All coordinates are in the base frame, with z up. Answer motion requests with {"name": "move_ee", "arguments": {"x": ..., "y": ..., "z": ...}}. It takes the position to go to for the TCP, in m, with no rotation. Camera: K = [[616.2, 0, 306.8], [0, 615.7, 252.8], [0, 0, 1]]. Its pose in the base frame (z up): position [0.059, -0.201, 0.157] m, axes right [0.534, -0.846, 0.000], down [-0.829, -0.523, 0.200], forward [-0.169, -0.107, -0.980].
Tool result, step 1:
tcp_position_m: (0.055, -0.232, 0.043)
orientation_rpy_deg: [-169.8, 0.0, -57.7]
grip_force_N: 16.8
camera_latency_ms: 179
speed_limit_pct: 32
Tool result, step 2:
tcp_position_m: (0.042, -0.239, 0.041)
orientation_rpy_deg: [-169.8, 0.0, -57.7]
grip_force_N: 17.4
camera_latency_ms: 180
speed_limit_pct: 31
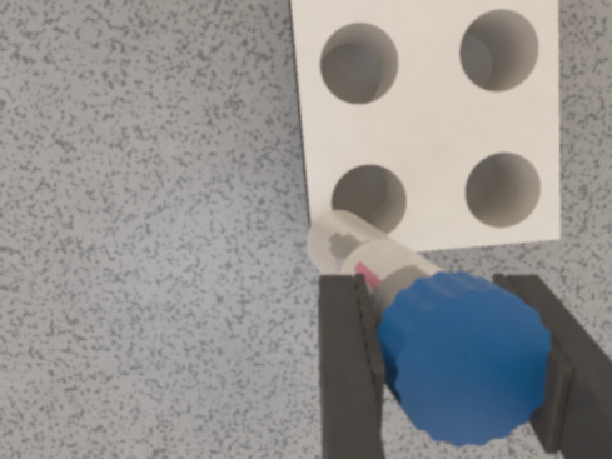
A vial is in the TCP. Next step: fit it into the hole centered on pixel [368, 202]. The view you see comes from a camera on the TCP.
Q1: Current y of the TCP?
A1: -0.239 m
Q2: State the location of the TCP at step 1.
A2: (0.055, -0.232, 0.043)
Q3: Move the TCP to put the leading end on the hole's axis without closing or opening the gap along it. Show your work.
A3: Now at (0.042, -0.239, 0.041)
Move by (0.015, -0.002, 0.000)
x: 0.042 + 0.015 = 0.057
y: -0.239 - 0.002 = -0.241
z: 0.041 + 0.000 = 0.041
Final answer: {"name": "move_ee", "arguments": {"x": 0.057, "y": -0.241, "z": 0.041}}
